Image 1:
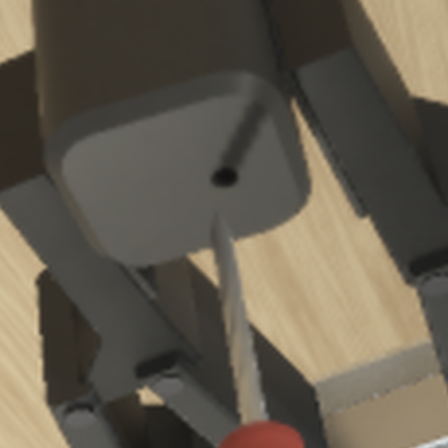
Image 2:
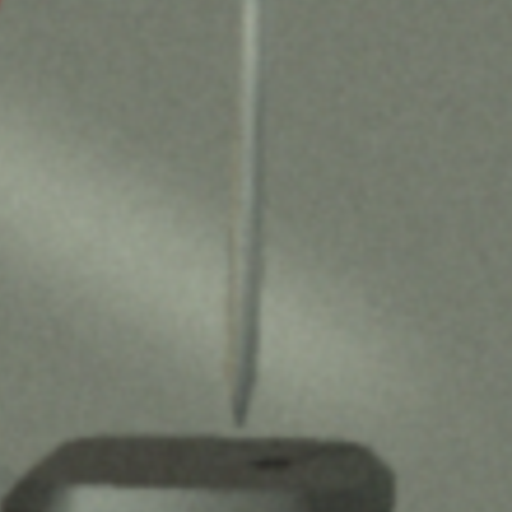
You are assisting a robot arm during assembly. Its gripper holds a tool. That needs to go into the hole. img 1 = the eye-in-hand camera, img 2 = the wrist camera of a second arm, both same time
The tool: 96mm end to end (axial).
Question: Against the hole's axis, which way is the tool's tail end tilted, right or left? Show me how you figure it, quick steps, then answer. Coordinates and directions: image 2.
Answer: Tip at (239, 428)
20 mm back along its center line: (249, 159)
If it were straight, that would be at (241, 157)
The difference has a component of 7.6 px right
At about 13.56 px/mm, that's 7.6 / 13.56 = 0.6 mm
Its tail end leans asin(0.6 / 20) = 2° that way, so its tip points left
Final answer: right

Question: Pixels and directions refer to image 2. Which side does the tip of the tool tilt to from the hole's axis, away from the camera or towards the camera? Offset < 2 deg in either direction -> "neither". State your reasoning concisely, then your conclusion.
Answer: If it were straight, the tool would be seen about 81° from end-on
It's seen about 87° from end-on
Its tail end leans 87 - 81 = 6° away from the camera, so its tip points towards the camera
Final answer: towards

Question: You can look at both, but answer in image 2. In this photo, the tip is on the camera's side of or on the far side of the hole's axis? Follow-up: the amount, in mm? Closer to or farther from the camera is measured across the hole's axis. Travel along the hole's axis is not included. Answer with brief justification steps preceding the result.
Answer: Image 2: tip at (239, 428), hole at (268, 463)
Image 1: tip at (217, 212), hole at (225, 178)
Let g be the gap along the axis, d the offset away from image 2's camera, and s the offset to the right in image 2
s ≈ -2.2 mm
In image 2 it looks 2.6 mm out along the axis: 0.99 g + 0.17 d = 2.6
In image 1 it looks 3.8 mm out along the axis: 0.72 g - 0.68 d - 0.17 s = 3.8
Solving: g = 3.0 mm, d = -1.9 mm
Final answer: 1.9 mm to the camera's side
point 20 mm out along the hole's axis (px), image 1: (249, 306)
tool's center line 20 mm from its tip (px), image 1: (238, 329)
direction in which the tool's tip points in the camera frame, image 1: [-0.16, -0.74, 0.65]
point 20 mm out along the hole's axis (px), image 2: (270, 199)
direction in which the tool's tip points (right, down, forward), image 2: [-0.03, 1.00, 0.07]
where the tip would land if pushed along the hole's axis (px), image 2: (239, 467)
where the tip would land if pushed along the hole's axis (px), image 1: (213, 194)

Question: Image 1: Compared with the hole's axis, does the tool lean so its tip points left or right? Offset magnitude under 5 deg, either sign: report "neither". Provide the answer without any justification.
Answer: neither
